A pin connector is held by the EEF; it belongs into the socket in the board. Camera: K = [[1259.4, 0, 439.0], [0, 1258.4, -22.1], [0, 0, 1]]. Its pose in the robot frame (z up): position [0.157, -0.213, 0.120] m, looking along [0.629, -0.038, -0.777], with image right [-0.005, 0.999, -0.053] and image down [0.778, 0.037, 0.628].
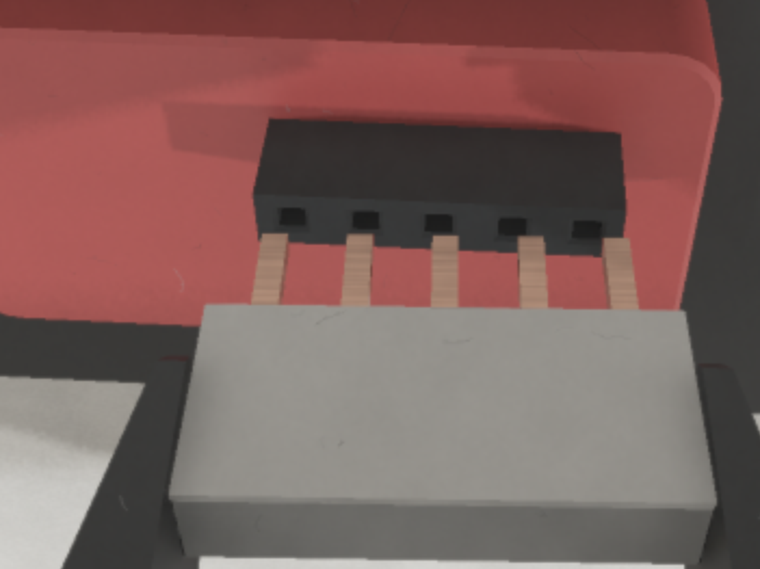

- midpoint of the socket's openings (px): (438, 226)
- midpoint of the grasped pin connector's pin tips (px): (445, 243)
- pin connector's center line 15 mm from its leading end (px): (443, 382)
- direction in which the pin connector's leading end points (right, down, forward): [0.01, -0.62, 0.78]
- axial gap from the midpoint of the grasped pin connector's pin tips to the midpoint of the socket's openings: 12.3 mm
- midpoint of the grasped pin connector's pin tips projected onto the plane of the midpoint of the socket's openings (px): (451, 148)
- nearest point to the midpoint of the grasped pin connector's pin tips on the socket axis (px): (431, 322)
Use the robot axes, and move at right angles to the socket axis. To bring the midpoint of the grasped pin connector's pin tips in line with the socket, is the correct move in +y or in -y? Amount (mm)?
-y, 1.3 mm
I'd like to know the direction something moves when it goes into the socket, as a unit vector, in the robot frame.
[0.00, 0.00, -1.00]
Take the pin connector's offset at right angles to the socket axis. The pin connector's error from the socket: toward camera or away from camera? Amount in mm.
Toward camera, 12.4 mm.
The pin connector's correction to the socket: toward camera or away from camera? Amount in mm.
Away from camera, 12.4 mm.
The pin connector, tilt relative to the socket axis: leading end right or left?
left
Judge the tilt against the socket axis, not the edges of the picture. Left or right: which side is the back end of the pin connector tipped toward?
Right
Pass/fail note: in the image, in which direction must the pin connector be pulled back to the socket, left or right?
Left
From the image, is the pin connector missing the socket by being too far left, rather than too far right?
No
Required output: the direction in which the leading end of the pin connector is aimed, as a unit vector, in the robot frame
[0.01, -0.04, -1.00]
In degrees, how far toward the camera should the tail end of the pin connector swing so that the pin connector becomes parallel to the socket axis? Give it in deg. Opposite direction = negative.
-1
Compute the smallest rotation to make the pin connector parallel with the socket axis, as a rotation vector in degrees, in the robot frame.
[2, 0, 0]
